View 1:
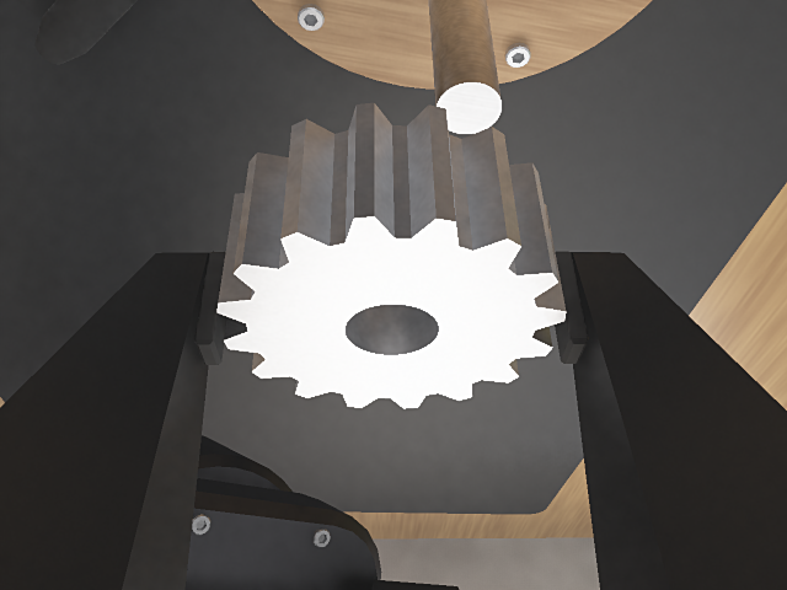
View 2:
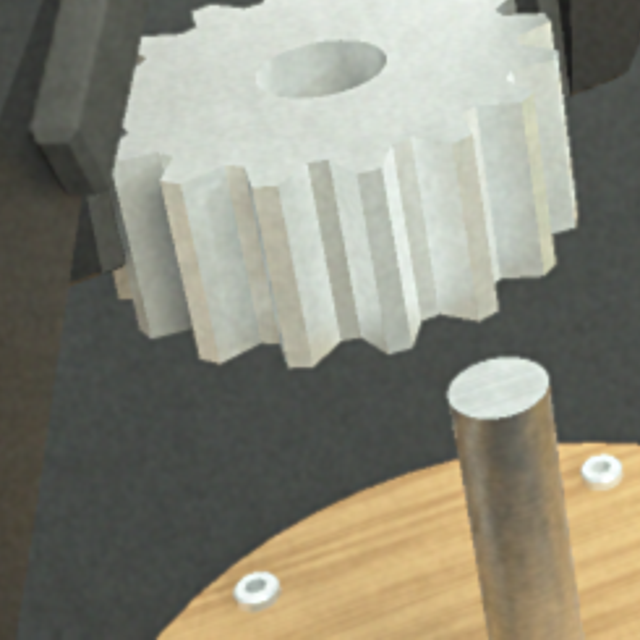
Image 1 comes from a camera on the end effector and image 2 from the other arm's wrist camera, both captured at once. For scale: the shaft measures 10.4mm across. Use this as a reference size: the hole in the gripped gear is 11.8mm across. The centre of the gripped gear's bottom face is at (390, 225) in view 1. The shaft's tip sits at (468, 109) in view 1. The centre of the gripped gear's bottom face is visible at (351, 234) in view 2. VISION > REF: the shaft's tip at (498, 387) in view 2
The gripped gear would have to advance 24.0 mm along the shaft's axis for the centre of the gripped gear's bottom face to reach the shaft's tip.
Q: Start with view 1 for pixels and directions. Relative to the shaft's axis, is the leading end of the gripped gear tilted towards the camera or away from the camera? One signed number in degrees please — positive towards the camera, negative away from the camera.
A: 0

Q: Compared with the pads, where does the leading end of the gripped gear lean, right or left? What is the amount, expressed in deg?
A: 0 degrees

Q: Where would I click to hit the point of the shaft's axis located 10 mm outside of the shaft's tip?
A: (473, 153)

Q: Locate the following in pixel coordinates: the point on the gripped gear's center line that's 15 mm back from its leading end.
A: (391, 314)

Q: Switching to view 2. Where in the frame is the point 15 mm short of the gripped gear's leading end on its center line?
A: (325, 92)

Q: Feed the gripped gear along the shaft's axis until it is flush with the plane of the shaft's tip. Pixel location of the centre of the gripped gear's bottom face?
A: (389, 439)

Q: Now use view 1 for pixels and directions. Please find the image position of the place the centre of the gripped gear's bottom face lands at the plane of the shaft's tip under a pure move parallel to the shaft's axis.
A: (388, 110)

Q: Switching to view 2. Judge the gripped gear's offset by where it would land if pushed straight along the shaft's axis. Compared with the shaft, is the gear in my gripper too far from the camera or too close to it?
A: It's too close to the camera.
